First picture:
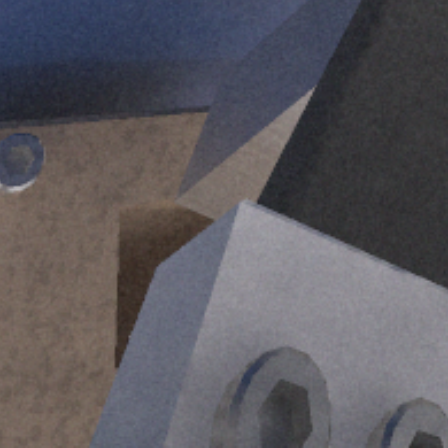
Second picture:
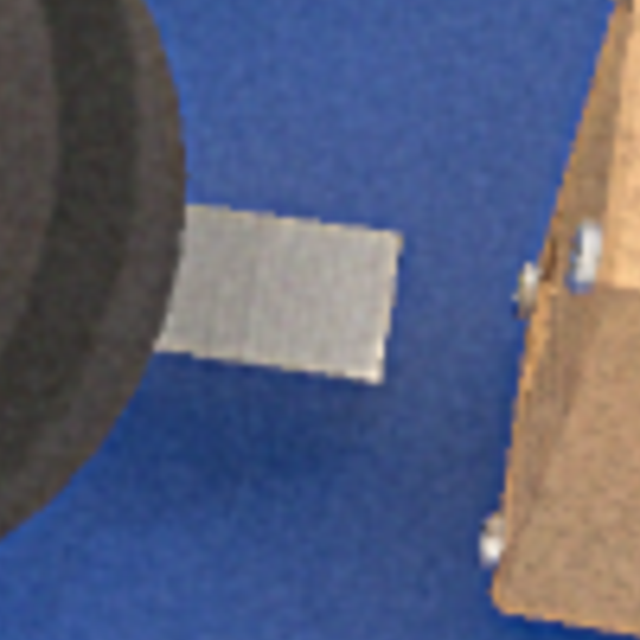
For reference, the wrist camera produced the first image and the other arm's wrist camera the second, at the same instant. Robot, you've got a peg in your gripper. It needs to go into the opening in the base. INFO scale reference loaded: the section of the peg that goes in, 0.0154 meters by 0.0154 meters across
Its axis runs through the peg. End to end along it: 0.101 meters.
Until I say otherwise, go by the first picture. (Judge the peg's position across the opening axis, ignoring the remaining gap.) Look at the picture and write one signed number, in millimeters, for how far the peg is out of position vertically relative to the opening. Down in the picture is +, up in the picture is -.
-5.8 mm
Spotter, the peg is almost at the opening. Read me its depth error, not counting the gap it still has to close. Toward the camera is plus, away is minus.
-3.2 mm
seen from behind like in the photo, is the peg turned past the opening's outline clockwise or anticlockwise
clockwise
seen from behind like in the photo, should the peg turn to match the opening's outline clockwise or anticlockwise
anticlockwise
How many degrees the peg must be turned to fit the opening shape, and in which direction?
27° counterclockwise
